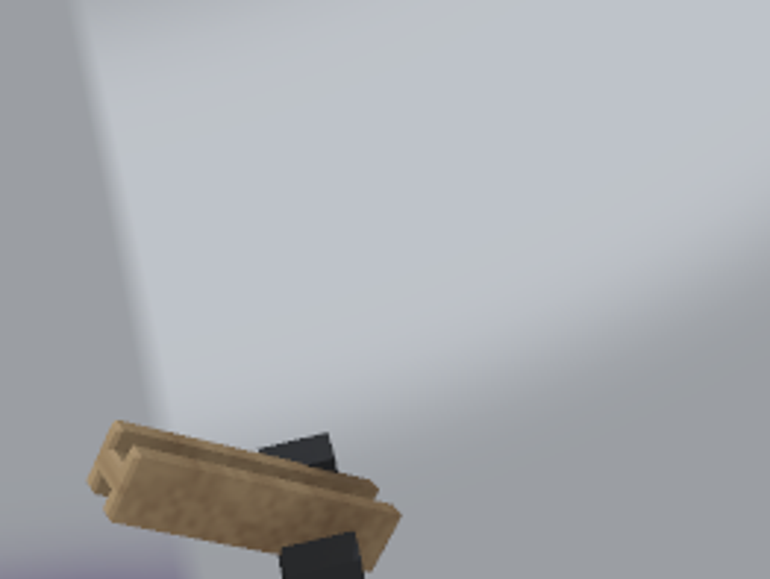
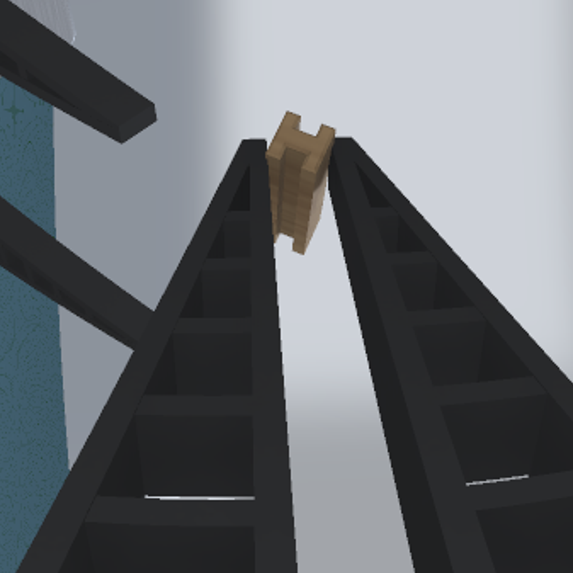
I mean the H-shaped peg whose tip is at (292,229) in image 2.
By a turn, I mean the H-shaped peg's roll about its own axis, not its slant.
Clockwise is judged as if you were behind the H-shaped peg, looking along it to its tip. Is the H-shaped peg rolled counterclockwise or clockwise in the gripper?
clockwise
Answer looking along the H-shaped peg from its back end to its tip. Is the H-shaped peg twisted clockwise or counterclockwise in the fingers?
clockwise
